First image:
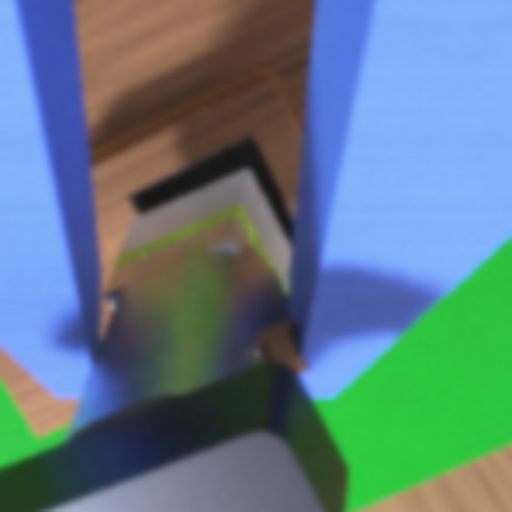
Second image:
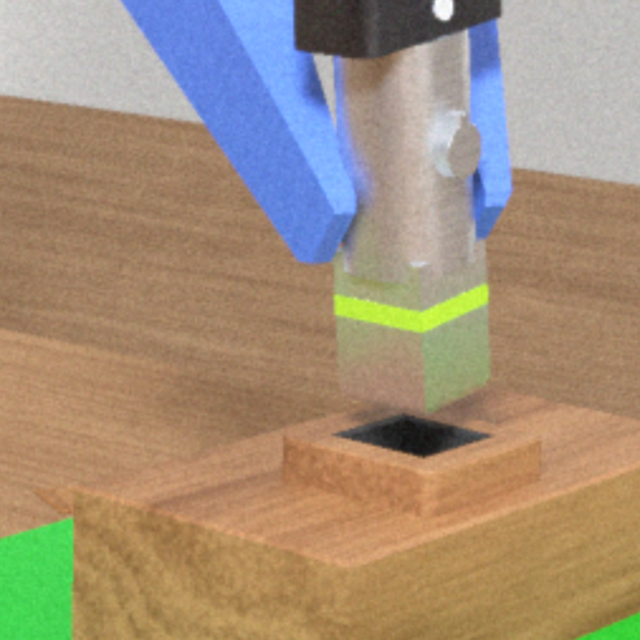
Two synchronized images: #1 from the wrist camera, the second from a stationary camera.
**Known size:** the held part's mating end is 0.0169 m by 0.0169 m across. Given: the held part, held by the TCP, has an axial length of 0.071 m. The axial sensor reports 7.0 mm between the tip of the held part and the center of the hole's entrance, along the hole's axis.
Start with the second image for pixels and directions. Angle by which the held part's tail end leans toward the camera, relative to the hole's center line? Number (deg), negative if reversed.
6

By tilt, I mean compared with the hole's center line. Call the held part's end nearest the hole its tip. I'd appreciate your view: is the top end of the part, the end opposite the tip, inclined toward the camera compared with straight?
Yes
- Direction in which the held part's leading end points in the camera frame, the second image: [0.06, 0.95, 0.30]
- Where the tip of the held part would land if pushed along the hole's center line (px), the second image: (413, 435)

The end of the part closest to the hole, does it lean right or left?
It leans right.

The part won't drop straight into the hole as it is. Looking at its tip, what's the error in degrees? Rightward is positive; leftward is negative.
+4°
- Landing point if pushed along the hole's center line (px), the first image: (220, 225)
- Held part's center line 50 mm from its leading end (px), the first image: (173, 438)
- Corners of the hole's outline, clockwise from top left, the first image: (133, 197), (249, 140), (306, 250), (192, 303)

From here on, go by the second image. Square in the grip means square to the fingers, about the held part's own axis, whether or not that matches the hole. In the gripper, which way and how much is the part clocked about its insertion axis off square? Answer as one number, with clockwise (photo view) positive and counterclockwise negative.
-27°

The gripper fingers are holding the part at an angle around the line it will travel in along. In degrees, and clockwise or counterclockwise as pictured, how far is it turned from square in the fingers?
27 degrees, counterclockwise

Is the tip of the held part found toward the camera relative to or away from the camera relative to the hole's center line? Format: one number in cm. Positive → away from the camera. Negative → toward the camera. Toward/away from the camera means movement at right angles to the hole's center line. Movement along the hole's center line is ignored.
-0.02

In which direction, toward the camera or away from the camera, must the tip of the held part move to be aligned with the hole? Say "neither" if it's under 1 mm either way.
neither
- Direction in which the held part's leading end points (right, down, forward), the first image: [0.11, -0.45, 0.89]
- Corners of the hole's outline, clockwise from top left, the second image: (335, 434), (403, 415), (490, 435), (423, 456)
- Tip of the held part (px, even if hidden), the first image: (221, 243)
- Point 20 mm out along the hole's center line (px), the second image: (418, 312)
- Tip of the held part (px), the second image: (415, 393)
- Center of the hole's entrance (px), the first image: (220, 223)
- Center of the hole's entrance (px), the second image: (413, 435)

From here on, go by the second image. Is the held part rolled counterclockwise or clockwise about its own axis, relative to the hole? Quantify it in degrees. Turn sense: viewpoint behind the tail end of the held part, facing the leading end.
0 degrees
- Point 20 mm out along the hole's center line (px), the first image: (222, 278)

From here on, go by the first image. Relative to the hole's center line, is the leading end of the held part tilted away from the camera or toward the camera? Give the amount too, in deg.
Toward, 3 degrees

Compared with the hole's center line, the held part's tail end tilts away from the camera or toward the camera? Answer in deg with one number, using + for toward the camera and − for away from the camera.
-3
